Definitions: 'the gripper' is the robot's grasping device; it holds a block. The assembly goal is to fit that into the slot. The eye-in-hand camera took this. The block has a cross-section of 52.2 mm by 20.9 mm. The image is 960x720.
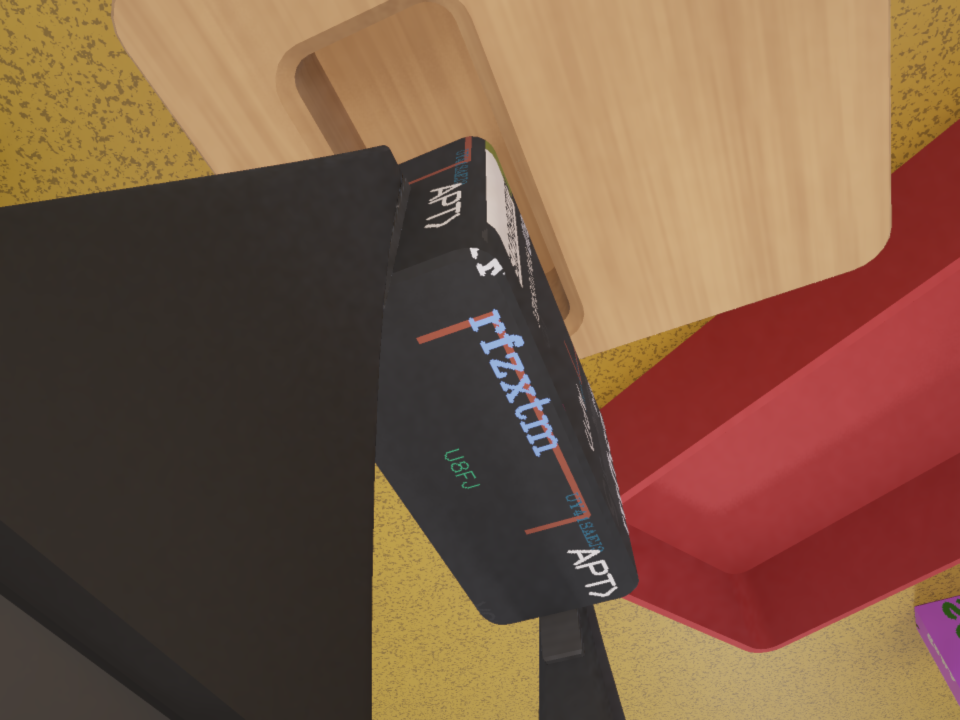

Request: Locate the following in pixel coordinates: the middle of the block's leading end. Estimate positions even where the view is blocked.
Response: (486, 323)
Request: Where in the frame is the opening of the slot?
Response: (450, 217)
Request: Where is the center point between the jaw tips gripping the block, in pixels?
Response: (480, 371)
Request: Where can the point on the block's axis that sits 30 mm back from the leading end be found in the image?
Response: (489, 474)
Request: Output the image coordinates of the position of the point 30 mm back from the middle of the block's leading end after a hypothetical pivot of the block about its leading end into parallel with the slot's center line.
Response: (500, 490)
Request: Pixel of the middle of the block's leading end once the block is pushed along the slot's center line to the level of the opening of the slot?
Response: (483, 283)
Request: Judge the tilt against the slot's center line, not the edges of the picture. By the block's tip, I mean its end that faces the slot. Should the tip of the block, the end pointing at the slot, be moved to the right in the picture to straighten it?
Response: No
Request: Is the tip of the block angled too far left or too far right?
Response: Too far right
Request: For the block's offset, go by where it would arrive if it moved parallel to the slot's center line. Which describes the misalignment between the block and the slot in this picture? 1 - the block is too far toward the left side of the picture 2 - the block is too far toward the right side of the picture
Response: 2
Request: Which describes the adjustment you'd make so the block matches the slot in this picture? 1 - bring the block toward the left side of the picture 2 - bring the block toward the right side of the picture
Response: 1
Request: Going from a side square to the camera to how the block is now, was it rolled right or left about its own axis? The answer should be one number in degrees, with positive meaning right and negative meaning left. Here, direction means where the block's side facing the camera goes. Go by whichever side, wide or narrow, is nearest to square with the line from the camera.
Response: -21.3
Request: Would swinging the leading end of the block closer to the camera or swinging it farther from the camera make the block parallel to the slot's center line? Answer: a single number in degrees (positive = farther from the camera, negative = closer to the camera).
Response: -5.2
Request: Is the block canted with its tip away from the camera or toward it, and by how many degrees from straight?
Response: Tip away from the camera, 5.2°
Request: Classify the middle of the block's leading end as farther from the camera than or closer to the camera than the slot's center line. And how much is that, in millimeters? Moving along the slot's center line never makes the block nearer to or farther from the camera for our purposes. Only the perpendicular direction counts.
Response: farther, 12 mm
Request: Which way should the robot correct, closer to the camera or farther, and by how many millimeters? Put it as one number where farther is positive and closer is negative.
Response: -12 mm
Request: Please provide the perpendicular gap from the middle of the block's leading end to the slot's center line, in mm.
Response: 13 mm
